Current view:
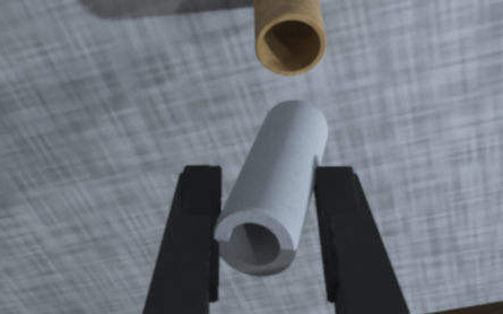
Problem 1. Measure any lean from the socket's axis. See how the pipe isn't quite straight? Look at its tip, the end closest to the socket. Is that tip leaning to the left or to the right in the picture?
Right
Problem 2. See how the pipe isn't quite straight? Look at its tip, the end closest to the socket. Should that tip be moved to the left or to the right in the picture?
Left
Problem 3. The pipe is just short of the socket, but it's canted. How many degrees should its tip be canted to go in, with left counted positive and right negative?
+12°
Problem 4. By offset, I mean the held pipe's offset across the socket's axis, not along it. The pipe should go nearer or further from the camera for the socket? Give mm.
Nearer, 6.4 mm.
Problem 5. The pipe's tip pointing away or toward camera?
away
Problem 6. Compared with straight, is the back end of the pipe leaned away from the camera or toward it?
Toward the camera
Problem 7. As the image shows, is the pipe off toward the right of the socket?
No
